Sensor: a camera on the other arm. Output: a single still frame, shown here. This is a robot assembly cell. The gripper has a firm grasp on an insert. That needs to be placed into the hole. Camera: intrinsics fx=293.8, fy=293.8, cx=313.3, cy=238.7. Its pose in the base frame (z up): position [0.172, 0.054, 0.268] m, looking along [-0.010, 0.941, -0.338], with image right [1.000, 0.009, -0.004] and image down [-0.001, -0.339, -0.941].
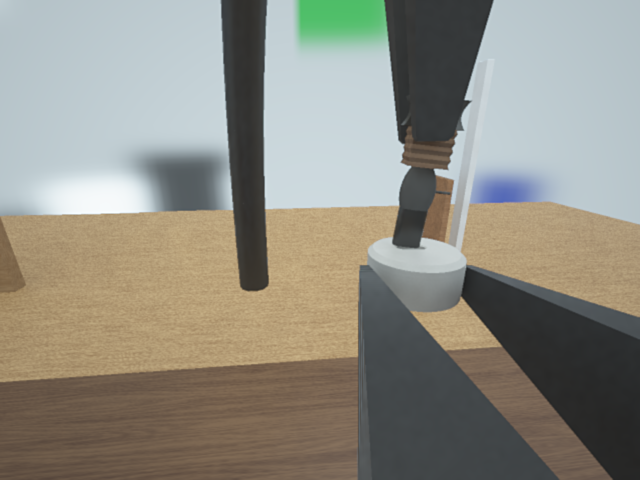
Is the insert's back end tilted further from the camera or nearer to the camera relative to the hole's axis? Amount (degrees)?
0 deg

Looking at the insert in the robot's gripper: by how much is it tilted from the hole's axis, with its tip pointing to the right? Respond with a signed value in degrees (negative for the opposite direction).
-6

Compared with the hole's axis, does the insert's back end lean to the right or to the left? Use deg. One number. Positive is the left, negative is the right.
-6

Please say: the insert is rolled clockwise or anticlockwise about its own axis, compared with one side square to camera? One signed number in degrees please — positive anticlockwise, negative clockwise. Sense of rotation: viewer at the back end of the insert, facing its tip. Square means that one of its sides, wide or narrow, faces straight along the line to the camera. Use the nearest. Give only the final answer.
16

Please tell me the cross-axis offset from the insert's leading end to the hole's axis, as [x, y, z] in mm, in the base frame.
[2.6, 0.2, 0.0]

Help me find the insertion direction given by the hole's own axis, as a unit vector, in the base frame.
[0.00, -0.03, -1.00]

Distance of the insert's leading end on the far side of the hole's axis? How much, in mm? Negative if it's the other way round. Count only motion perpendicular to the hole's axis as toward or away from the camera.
-1.0

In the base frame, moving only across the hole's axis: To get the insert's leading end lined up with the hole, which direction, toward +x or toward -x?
+x

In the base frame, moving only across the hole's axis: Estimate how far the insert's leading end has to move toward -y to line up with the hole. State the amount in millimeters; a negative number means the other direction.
-0.2

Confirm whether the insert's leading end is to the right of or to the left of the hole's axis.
Left

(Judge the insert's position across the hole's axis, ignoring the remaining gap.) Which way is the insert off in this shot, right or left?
It's off to the left.

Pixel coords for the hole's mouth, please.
[411, 246]

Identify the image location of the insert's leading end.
[405, 245]

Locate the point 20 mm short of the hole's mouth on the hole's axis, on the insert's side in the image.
[416, 201]

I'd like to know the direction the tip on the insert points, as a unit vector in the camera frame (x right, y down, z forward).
[-0.10, 0.93, 0.34]

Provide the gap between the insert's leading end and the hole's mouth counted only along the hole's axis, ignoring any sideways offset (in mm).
0.8 mm

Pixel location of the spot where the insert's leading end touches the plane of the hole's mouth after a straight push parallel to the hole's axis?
[405, 247]

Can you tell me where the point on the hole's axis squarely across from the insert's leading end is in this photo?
[411, 245]

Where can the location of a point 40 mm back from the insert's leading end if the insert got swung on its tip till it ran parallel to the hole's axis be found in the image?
[415, 148]
